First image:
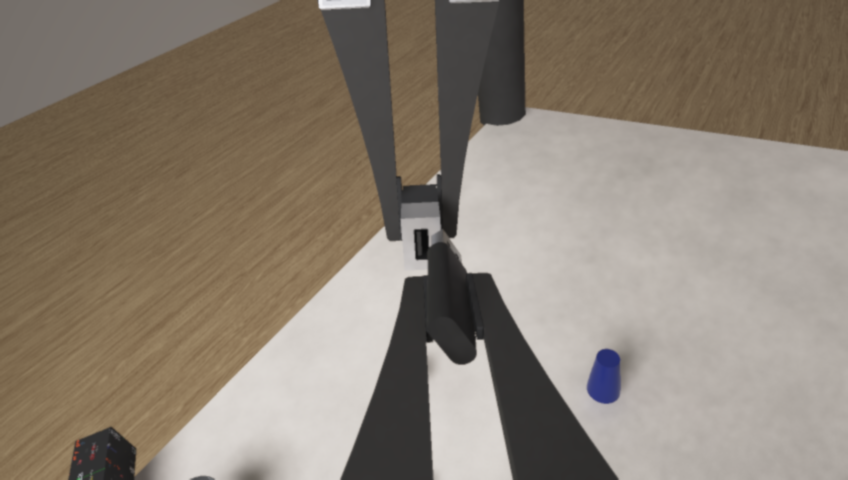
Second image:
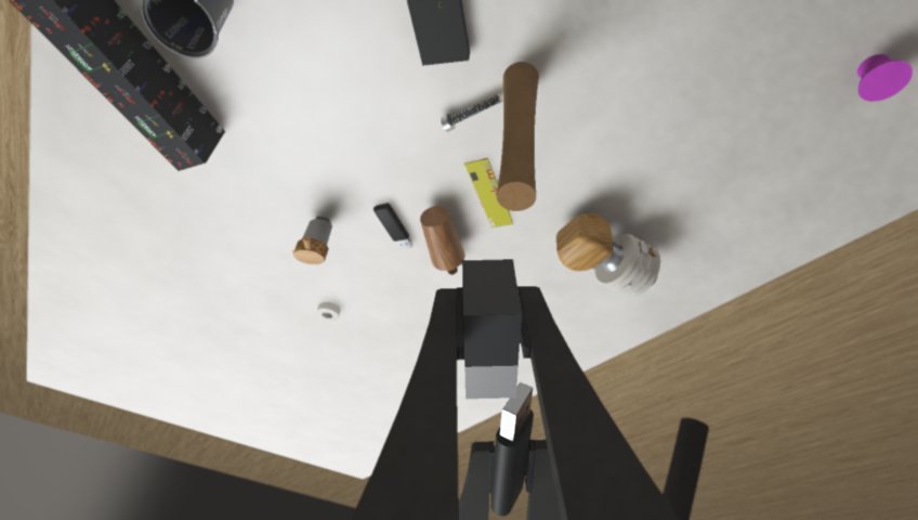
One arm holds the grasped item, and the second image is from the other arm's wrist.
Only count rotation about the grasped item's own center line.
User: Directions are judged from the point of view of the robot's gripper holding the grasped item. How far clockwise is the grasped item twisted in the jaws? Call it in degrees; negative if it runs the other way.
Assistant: -31

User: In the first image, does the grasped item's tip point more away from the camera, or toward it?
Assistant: away

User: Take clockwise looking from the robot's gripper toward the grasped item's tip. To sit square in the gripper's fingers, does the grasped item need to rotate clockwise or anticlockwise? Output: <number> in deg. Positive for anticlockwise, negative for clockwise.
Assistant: -31
